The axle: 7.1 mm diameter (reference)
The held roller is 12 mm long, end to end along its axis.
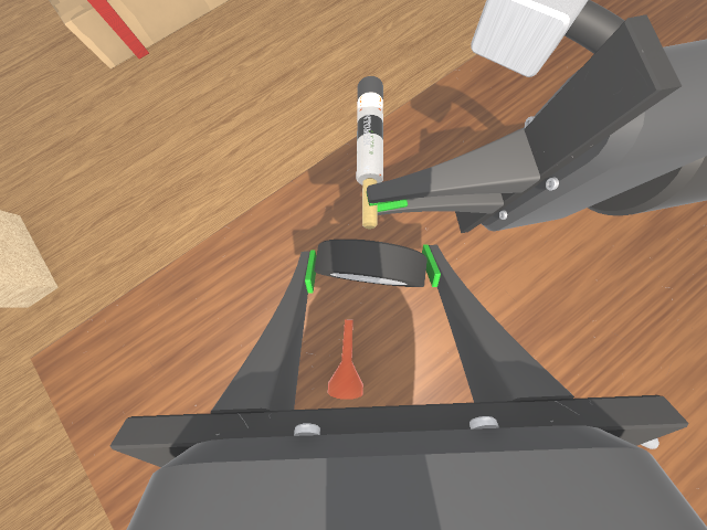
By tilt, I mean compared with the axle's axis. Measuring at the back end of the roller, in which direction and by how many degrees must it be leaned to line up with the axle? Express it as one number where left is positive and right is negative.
-7°

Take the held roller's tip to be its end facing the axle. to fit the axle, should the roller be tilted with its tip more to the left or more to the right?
left

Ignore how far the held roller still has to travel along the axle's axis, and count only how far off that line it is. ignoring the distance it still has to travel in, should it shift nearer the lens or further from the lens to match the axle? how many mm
further from the lens, 4 mm

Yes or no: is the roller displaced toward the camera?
Yes
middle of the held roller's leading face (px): [371, 252]
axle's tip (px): [369, 227]
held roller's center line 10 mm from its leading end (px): [368, 274]
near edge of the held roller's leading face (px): [371, 240]
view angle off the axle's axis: 71 deg
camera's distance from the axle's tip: 11.7 cm
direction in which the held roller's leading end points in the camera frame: [0.14, -0.98, 0.12]
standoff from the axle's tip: 13 mm
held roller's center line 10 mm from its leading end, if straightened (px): [371, 274]
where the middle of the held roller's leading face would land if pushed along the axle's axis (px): [371, 224]
